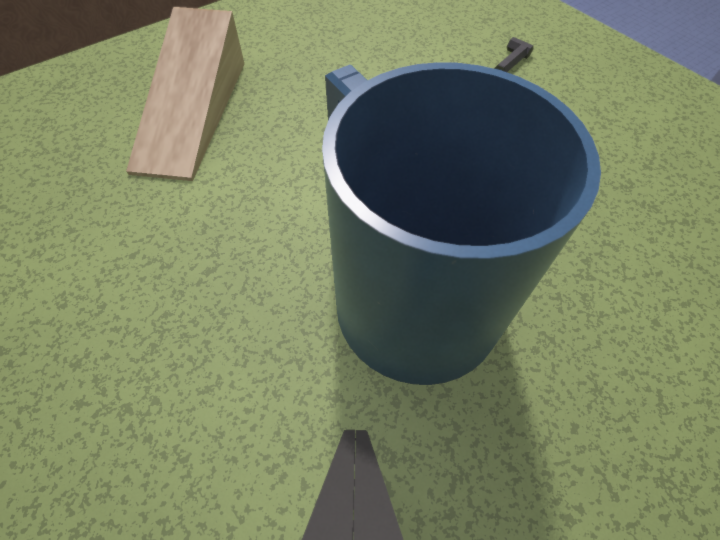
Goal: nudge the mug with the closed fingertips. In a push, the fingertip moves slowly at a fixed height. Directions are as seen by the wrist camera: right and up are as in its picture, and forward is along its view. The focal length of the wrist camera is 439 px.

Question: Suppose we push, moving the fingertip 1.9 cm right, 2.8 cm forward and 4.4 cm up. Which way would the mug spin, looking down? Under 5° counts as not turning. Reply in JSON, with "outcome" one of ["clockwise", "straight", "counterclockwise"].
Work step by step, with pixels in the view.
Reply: The push goes from (355, 433) to (403, 296).
In the view, it goes mostly up.
The center of mass is at (421, 243). Projected to the push's height, it's at (418, 255).
The push's line passes through the center of mass.
Pushing up, through the center of mass, slides it with almost no turn.
Answer: {"outcome": "straight"}

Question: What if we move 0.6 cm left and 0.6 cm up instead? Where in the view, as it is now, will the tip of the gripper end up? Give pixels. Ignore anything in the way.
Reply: (337, 417)

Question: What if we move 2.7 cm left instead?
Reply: (276, 433)

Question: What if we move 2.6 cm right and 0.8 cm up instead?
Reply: (433, 410)

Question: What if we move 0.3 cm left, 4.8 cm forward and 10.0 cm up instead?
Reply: (350, 168)

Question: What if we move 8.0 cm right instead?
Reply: (594, 433)

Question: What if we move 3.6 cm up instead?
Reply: (355, 325)

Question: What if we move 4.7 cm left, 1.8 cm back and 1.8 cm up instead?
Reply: (194, 396)
